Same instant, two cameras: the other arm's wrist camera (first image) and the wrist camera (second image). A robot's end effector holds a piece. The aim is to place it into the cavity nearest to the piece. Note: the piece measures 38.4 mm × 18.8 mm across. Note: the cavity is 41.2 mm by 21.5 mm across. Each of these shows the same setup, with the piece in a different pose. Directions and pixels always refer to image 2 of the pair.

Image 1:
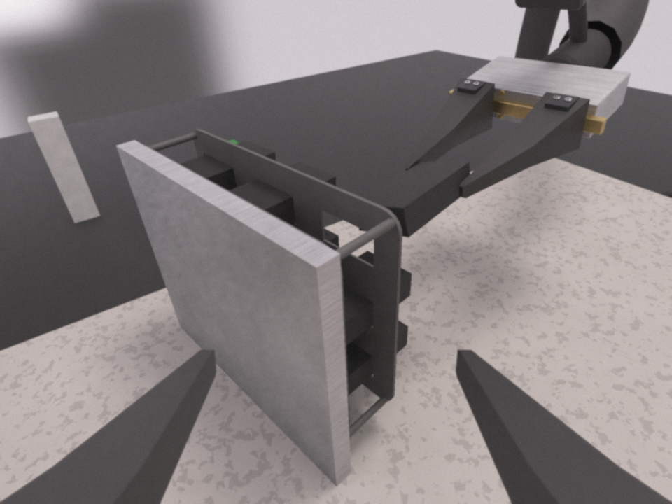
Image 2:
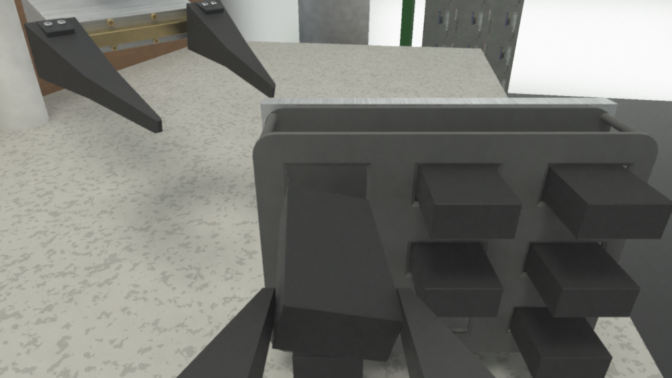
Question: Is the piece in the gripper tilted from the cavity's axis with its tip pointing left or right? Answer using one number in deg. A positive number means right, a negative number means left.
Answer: -5
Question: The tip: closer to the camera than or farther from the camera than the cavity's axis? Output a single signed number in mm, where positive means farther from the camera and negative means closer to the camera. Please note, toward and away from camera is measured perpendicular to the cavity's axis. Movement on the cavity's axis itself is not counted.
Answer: 0
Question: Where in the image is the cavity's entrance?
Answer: (327, 185)

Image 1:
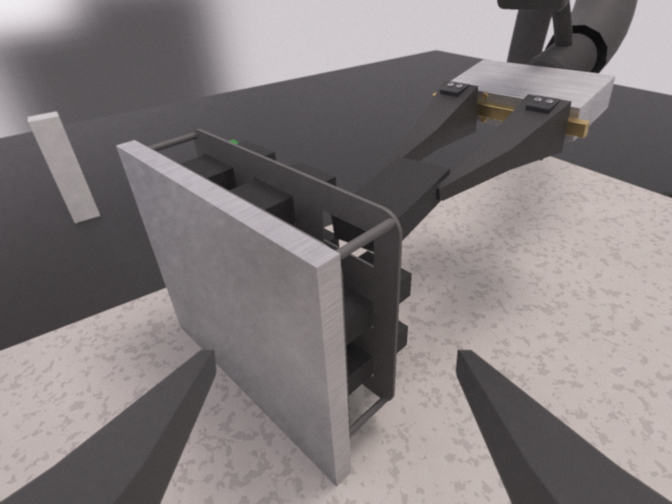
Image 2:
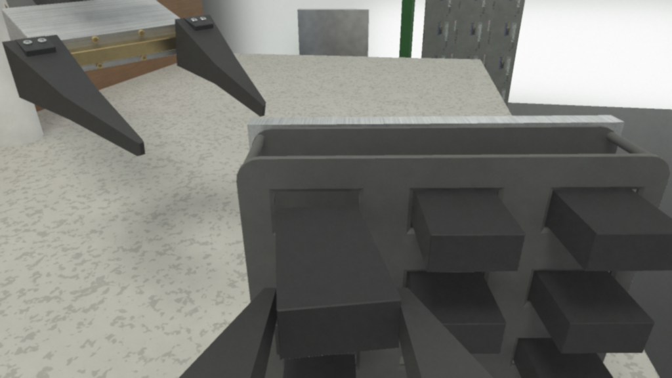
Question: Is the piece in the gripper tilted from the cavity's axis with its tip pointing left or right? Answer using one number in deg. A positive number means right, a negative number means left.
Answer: -7
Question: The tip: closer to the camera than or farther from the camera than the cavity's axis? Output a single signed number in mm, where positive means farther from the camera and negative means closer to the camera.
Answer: +3
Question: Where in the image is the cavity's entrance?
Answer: (317, 212)
